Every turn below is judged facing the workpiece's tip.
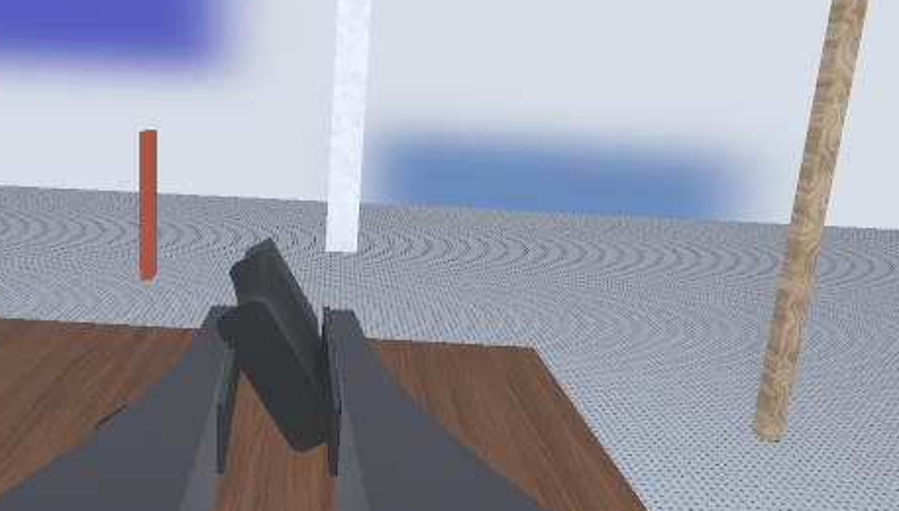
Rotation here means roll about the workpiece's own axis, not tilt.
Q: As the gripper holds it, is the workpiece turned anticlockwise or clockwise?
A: Clockwise
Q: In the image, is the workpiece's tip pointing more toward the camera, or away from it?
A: Away
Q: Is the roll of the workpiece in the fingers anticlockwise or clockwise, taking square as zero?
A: Clockwise
